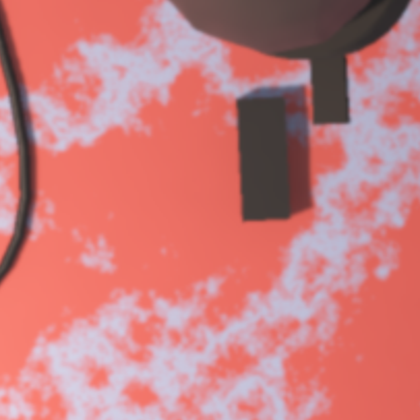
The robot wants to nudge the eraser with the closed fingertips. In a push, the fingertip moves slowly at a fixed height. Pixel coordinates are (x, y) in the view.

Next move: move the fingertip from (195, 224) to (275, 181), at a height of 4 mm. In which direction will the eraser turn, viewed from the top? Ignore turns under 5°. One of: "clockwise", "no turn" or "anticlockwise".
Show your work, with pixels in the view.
In the view, it goes mostly right.
The center of mass is at (263, 158).
The push's line passes below the center of mass.
Pushing right, below the center of mass, turns it counterclockwise.
Answer: anticlockwise
